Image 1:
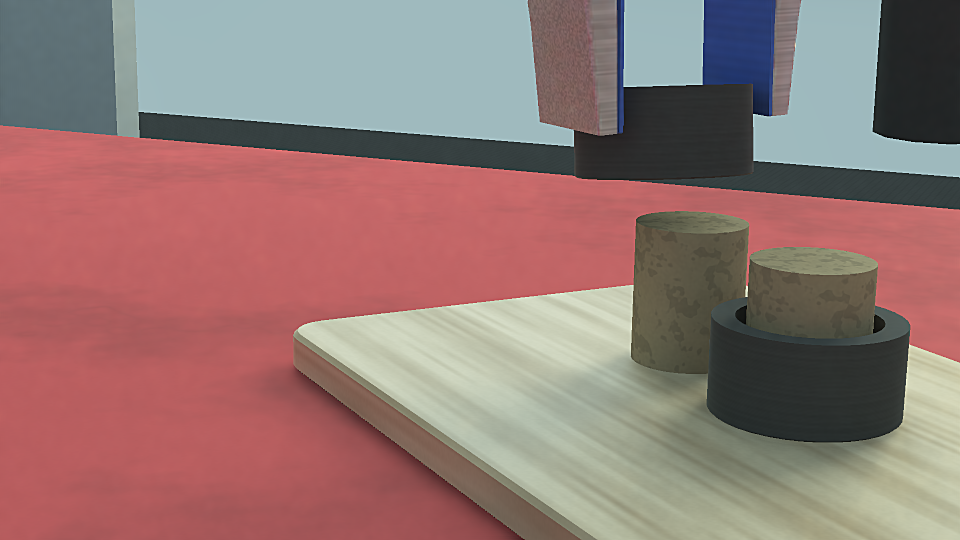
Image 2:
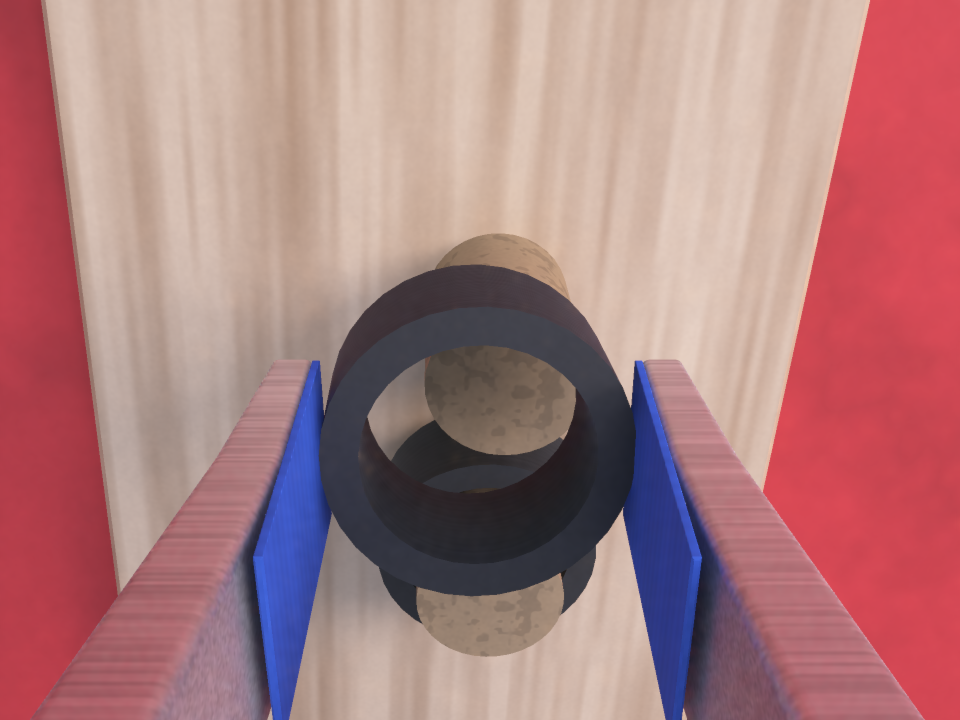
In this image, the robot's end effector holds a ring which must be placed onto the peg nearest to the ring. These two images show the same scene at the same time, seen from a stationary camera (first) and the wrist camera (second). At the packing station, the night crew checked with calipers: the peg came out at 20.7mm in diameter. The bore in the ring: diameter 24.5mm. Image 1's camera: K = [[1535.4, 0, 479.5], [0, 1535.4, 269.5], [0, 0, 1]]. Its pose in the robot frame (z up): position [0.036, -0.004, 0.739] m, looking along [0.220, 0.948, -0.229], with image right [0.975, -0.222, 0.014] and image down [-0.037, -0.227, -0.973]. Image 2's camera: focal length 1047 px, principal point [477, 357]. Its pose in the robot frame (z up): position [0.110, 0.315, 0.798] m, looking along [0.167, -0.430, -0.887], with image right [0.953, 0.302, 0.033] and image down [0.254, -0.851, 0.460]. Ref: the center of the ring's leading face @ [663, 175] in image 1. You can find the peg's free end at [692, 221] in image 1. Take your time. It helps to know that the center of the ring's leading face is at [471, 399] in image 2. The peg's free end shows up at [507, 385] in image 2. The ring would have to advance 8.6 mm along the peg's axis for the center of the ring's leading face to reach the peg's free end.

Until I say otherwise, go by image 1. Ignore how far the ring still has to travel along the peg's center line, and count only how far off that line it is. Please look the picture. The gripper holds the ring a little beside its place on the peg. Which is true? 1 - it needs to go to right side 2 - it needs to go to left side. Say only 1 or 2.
1
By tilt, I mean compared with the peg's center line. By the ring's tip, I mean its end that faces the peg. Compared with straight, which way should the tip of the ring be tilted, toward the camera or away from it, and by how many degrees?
Away from the camera, 7°
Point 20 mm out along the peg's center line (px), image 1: [697, 113]
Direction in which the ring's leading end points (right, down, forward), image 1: [0.03, 0.99, 0.11]
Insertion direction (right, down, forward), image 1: [-0.01, 0.97, 0.23]
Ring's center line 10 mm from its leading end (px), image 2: [476, 434]
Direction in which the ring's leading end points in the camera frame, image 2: [-0.06, -0.34, 0.94]
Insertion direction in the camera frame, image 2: [-0.03, -0.46, 0.89]
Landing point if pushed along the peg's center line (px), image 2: [469, 364]
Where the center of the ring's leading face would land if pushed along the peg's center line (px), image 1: [661, 221]
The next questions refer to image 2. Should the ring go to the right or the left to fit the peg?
It should go to the right.
